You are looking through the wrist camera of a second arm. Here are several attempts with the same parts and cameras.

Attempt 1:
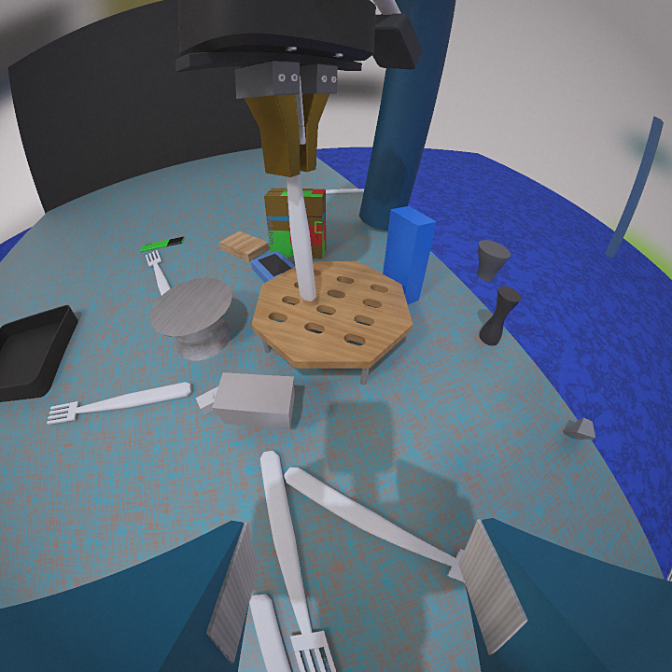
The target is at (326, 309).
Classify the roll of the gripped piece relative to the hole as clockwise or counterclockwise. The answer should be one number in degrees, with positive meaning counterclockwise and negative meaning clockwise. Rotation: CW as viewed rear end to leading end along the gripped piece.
1.9
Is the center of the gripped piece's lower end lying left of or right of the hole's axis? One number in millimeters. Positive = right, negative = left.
-13.1
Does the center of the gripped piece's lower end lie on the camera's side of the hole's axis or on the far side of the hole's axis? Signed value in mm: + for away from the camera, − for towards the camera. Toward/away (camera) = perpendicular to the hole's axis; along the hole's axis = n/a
3.0
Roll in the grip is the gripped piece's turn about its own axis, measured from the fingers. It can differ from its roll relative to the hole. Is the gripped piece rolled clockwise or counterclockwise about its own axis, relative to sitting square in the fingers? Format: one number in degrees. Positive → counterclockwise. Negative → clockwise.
16.8

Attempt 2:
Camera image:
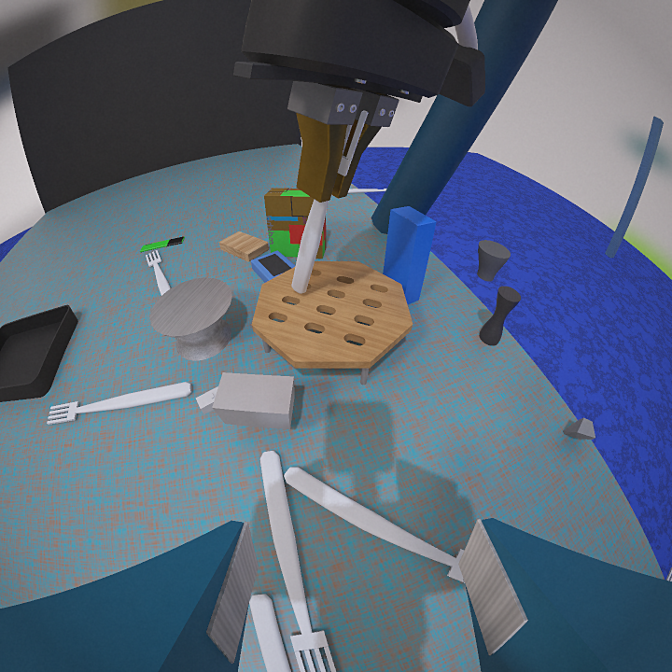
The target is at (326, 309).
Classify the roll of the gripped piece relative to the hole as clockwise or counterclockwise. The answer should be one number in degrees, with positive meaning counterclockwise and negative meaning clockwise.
-3.1
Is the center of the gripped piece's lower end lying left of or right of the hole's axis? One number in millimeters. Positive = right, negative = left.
-21.3
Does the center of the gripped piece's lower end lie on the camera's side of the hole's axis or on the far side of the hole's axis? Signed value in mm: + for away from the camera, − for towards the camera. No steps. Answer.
20.7
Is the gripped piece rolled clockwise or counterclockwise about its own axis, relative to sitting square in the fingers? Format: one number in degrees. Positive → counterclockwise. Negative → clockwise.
20.7

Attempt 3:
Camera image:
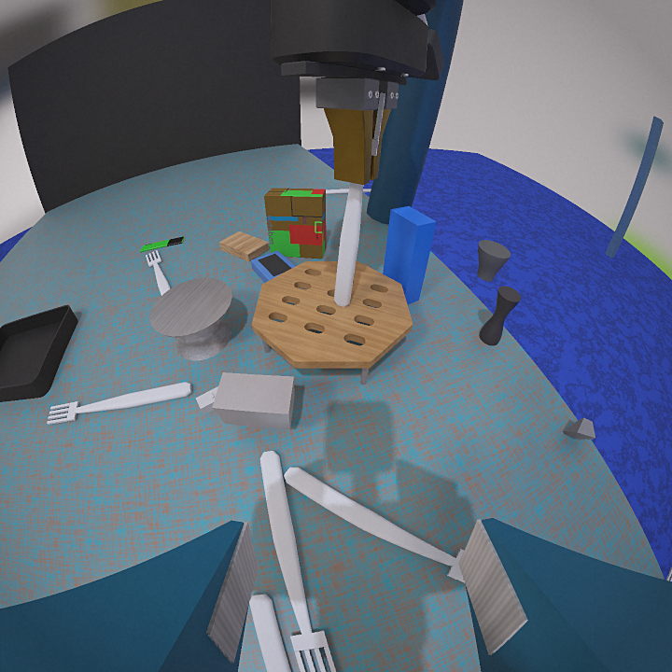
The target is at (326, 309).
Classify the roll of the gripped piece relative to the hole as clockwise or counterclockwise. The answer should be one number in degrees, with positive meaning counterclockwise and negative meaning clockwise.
1.0
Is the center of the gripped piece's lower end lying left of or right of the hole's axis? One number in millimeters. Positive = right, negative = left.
11.9
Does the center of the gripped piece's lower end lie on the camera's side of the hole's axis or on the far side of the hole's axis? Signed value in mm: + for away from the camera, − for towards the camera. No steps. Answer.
5.9
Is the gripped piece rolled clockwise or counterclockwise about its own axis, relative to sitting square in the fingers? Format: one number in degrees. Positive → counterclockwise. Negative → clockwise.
9.6

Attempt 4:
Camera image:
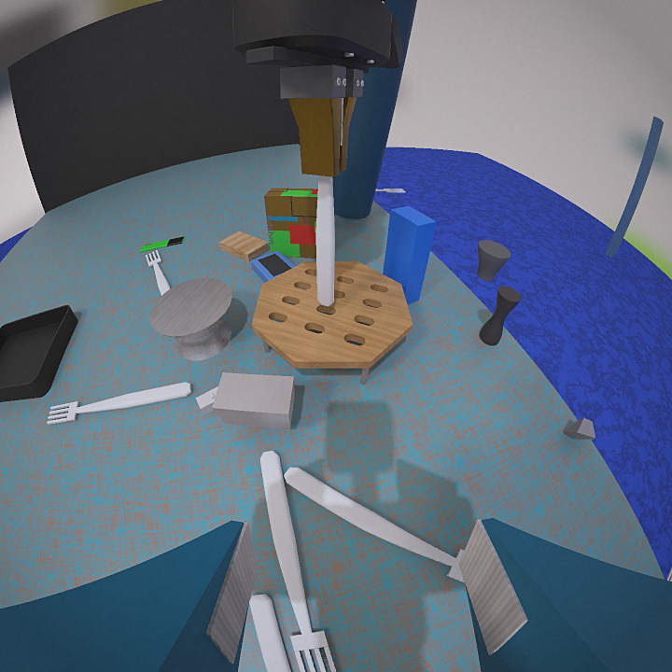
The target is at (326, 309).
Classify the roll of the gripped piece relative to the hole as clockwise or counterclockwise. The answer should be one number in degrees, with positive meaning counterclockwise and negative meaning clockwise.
0.0
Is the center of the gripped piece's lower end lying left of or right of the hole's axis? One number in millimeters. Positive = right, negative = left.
-0.2
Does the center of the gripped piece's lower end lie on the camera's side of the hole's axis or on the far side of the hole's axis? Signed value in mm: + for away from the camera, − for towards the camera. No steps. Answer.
-0.5
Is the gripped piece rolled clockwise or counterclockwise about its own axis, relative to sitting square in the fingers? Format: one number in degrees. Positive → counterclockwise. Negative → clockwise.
0.0
